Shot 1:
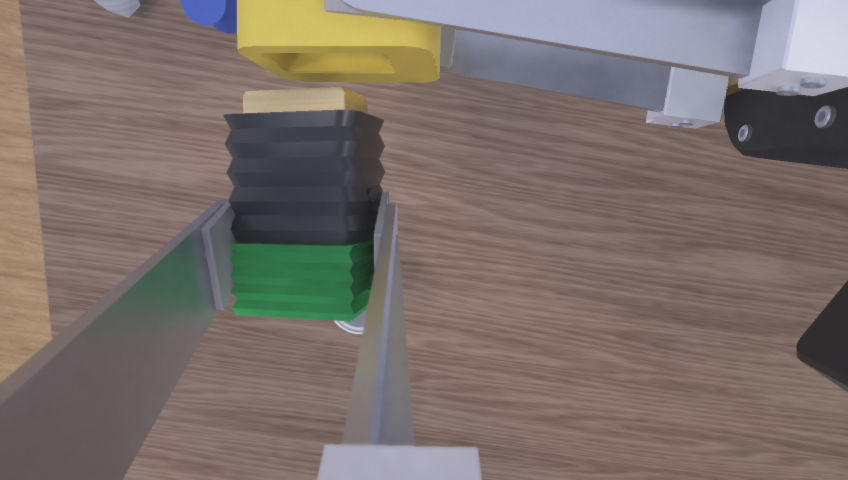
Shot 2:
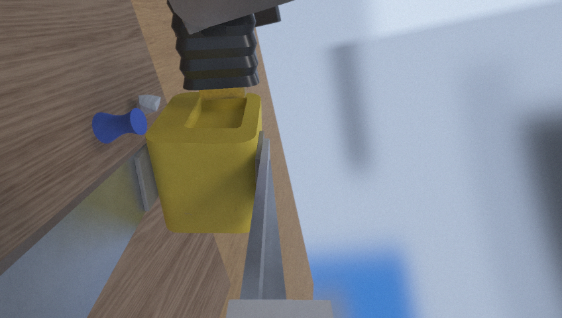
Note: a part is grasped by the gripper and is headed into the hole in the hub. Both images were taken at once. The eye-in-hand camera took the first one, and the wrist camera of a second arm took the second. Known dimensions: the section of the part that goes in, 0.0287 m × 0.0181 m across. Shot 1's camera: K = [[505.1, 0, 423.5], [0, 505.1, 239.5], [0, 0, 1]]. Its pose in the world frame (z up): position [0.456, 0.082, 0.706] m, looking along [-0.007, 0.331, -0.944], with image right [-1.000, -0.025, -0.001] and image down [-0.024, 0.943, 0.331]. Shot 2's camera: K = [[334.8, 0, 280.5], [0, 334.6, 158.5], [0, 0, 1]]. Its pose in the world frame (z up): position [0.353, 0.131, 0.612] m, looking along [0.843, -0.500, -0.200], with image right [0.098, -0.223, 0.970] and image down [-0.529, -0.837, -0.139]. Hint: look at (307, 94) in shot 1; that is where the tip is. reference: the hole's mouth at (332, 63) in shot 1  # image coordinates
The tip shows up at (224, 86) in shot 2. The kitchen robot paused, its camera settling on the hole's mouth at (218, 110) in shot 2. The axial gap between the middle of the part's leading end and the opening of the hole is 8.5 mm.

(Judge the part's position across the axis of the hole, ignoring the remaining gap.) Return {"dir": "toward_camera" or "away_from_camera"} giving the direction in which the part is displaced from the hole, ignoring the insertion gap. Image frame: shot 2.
{"dir": "away_from_camera"}
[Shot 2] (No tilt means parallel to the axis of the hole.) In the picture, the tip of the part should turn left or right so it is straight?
left
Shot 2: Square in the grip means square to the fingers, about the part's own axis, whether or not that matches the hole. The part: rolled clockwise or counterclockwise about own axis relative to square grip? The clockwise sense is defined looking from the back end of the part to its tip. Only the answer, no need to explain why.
counterclockwise
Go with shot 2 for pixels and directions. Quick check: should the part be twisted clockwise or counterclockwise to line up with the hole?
clockwise
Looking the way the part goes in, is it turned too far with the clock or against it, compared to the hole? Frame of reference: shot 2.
Against it
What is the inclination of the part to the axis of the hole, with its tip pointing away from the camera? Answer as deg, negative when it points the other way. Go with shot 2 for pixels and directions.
1.4
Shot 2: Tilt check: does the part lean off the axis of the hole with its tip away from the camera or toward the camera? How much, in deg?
away, 1.4°
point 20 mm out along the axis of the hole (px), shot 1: (331, 138)
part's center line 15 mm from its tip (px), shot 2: (219, 51)
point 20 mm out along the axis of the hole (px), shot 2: (214, 64)
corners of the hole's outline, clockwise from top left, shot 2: (201, 96), (246, 96), (239, 127), (184, 127)
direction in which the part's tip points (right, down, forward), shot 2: [0.02, 0.83, 0.56]
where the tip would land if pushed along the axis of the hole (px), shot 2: (225, 104)
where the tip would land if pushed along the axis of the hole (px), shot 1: (307, 61)
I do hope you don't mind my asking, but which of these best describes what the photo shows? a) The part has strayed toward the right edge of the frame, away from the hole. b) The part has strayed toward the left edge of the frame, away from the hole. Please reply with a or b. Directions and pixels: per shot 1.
b
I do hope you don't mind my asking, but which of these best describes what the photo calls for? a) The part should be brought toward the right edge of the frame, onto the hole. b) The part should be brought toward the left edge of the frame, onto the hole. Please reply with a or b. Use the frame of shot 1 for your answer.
a
